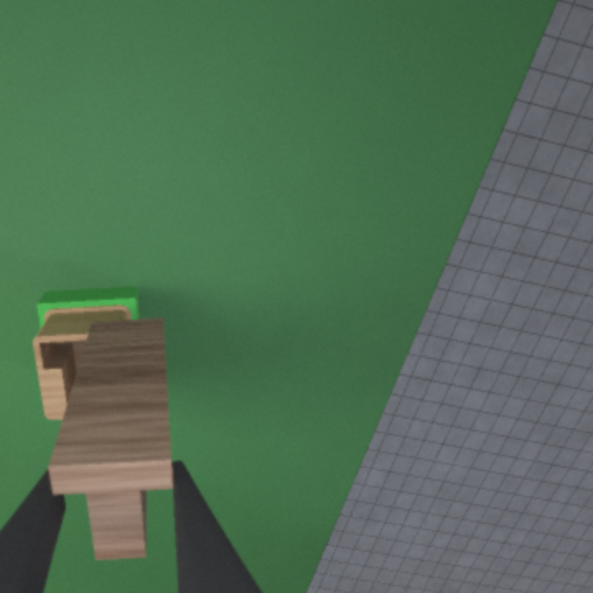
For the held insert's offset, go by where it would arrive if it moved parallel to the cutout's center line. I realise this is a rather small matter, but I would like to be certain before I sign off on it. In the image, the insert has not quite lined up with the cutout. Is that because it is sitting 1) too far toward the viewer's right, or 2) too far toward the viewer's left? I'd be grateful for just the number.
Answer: 1

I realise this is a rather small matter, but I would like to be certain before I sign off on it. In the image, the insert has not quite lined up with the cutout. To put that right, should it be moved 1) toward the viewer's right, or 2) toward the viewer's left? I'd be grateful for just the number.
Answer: 2

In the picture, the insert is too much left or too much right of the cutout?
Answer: Too much right

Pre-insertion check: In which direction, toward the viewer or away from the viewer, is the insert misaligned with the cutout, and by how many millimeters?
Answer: Toward the viewer, 19.1 mm

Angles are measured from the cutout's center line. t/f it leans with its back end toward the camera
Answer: false

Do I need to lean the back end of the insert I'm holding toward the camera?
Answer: Yes.

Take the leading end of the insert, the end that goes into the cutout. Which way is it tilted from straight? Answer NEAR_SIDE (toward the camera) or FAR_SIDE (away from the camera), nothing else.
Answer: NEAR_SIDE
